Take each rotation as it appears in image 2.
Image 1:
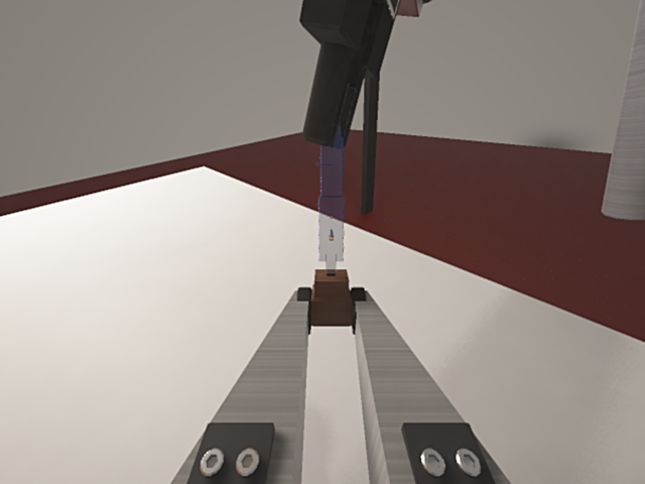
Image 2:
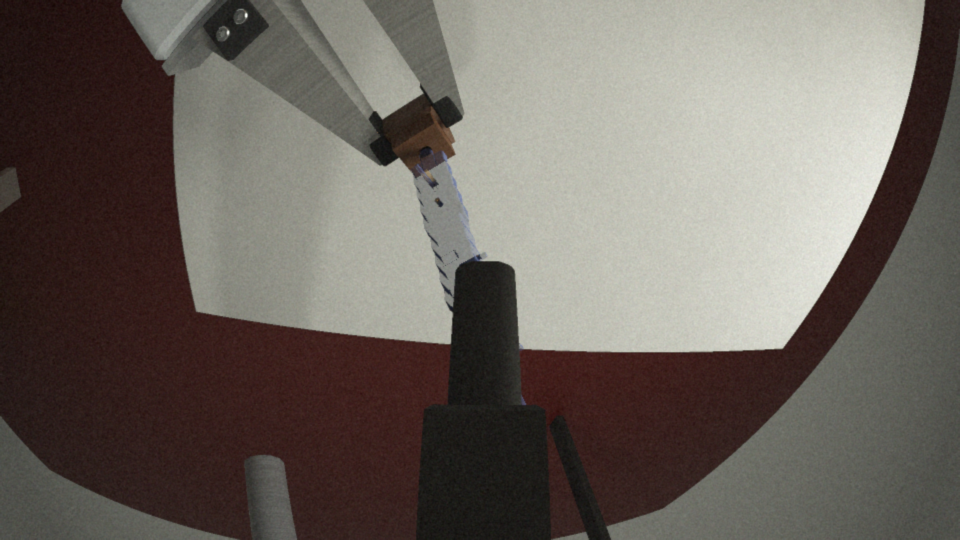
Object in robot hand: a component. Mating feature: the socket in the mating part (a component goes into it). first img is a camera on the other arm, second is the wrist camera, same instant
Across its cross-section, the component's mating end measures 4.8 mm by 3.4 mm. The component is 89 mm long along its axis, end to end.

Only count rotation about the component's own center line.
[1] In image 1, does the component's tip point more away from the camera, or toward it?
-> away
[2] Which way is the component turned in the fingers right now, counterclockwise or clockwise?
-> counterclockwise
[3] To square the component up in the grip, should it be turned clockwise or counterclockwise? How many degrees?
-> 25° clockwise
